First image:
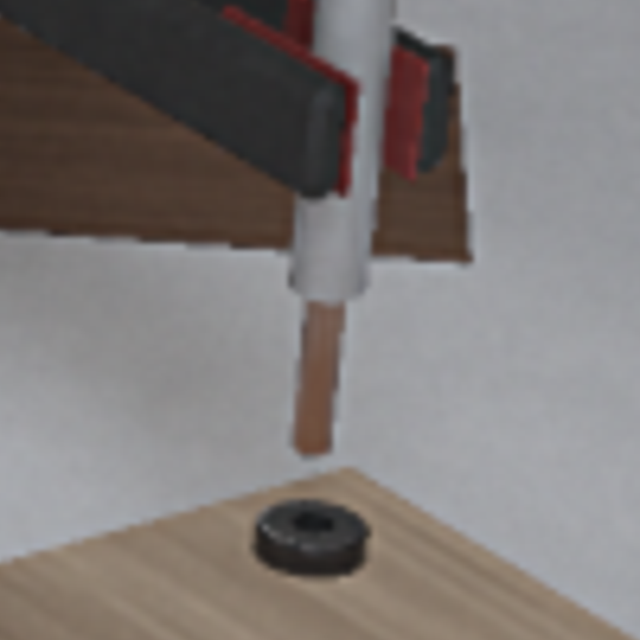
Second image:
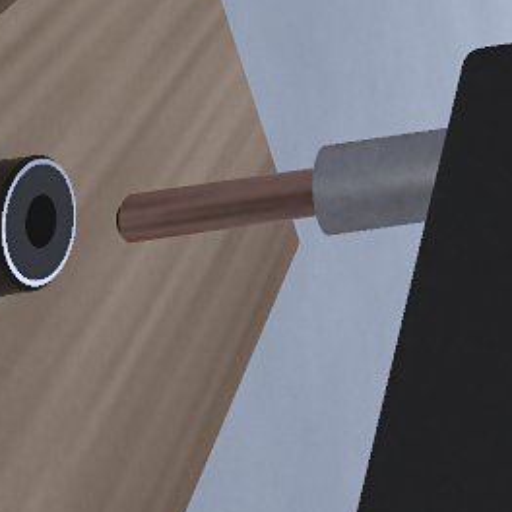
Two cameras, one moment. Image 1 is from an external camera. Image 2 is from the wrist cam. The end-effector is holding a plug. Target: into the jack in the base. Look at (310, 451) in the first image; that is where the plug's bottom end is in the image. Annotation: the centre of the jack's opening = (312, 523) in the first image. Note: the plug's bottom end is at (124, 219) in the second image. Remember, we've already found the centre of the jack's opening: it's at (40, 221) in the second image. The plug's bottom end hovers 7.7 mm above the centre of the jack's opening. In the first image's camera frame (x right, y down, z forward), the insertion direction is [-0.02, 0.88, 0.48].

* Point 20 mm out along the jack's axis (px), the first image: (332, 337)
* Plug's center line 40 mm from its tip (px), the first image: (349, 75)
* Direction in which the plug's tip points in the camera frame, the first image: [-0.01, 0.86, 0.51]
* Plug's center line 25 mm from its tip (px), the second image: (407, 178)
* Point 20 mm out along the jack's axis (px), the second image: (260, 187)
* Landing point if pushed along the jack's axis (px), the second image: (40, 232)
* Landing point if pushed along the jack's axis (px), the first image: (303, 522)
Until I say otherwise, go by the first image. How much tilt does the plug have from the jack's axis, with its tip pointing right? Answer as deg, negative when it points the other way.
0.1
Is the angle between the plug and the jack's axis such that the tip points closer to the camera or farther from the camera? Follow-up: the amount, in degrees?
Farther, 2.1°
